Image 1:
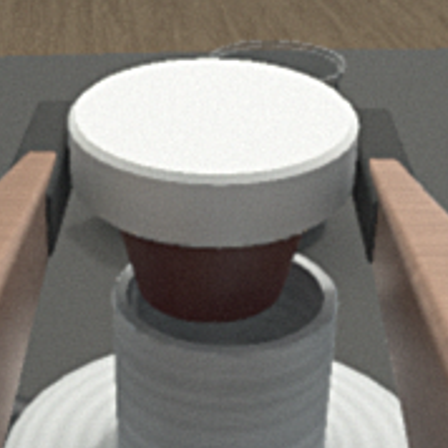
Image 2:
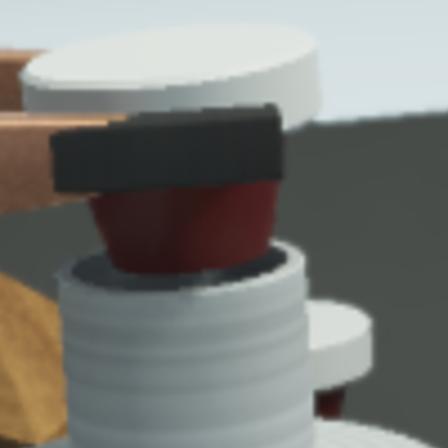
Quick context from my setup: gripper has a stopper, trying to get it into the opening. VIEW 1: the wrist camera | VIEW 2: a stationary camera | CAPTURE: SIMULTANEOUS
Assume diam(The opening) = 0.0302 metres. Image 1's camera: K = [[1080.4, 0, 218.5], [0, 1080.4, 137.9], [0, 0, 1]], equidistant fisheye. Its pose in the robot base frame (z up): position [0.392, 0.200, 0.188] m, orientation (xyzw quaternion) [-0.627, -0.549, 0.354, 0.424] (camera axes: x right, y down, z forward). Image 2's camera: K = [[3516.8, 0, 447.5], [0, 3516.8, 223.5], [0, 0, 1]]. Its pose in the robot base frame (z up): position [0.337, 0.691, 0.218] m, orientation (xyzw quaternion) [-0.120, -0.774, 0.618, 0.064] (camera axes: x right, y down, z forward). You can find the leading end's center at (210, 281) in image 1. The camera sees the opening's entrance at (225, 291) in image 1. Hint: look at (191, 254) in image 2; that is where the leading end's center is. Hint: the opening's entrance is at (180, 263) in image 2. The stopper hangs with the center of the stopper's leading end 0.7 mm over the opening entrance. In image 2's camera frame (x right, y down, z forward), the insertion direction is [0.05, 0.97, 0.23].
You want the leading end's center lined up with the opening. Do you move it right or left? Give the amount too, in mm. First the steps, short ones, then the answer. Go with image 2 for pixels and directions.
Leading end at (191, 254), opening at (180, 263)
Gap along the axis ≈ 0.7 mm
Pushed straight in, it lands at (191, 259)
Its miss has a component of 11.3 px right
Scale that way ≈ 7.22 px/mm
Offset = 11.3 / 7.22 = 1.6 mm
Answer: 1.6 mm left
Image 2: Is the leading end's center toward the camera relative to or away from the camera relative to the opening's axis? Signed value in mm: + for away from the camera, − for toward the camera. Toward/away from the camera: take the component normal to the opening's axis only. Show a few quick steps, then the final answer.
Image 2: leading end at (191, 254), opening at (180, 263)
Image 1: leading end at (210, 281), opening at (225, 291)
Let g be the gap along the axis, d the offset away from image 2's camera, and s the offset to the right in image 2
s ≈ 1.6 mm
In image 2 it looks 1.2 mm out along the axis: 0.97 g + 0.23 d = 1.2
In image 1 it looks -2.3 mm across the axis (right is positive): -1.0 d + 0.01 s = -2.3
Solving: g = 0.7 mm, d = 2.3 mm
Answer: 2.3
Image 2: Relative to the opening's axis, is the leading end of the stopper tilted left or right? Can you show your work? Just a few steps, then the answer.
Leading end at (191, 254)
20 mm back along its center line: (174, 114)
If it were straight, that would be at (181, 113)
The difference has a component of 6.8 px left
At about 7.27 px/mm, that's 6.8 / 7.27 = 0.9 mm
Its upper end leans asin(0.9 / 20) = 3° that way, so its leading end points right
Answer: right
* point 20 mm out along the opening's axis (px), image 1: (228, 172)
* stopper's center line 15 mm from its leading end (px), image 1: (211, 196)
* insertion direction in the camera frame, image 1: [-0.02, 0.92, 0.39]
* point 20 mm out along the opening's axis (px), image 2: (170, 122)
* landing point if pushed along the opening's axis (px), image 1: (210, 285)
